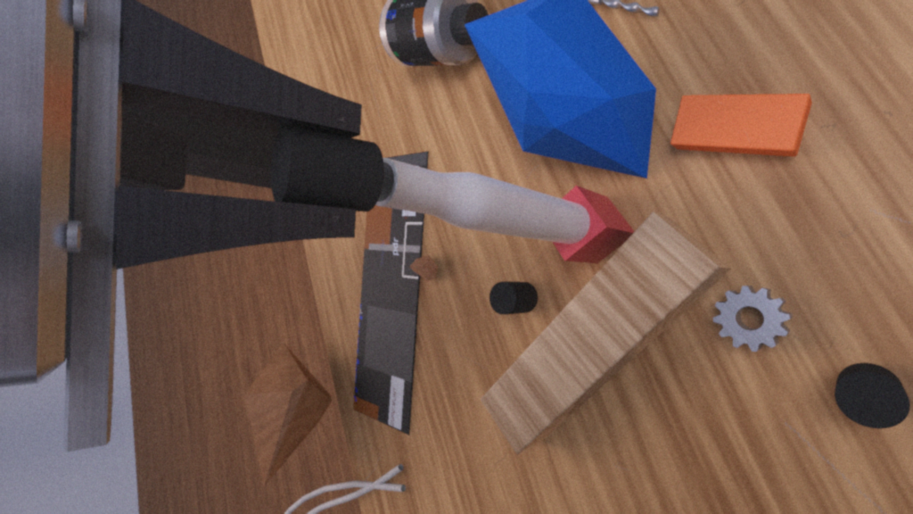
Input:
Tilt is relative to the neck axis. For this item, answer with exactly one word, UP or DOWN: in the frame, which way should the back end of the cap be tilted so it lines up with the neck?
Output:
UP
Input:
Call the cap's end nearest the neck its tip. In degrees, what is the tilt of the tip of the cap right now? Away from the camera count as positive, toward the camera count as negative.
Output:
-13°
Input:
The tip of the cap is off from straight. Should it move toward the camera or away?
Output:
away
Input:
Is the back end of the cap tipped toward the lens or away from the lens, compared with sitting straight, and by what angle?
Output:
Away from the lens, 13°
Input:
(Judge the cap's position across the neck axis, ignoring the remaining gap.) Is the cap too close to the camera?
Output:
Yes.
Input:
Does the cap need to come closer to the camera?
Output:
No.
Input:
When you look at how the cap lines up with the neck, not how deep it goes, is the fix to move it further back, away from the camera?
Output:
Yes
